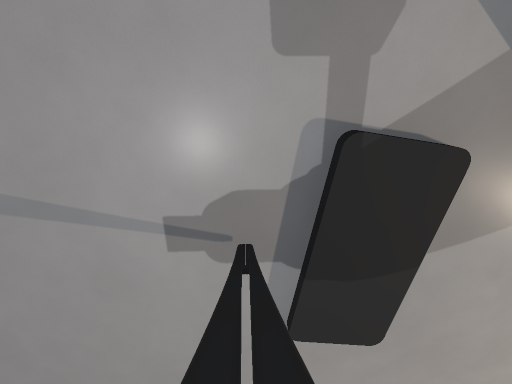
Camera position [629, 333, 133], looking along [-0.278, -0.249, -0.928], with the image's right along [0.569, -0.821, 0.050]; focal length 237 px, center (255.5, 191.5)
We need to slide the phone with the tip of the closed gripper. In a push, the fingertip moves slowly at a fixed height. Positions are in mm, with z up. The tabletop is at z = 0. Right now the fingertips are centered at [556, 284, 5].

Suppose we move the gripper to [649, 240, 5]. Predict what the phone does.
It slides, and turns clockwise by about 25° (seen from above).

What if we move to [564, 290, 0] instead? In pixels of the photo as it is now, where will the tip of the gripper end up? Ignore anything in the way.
[243, 228]

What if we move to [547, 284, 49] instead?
[235, 312]

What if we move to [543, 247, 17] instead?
[282, 296]

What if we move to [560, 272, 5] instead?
[263, 250]
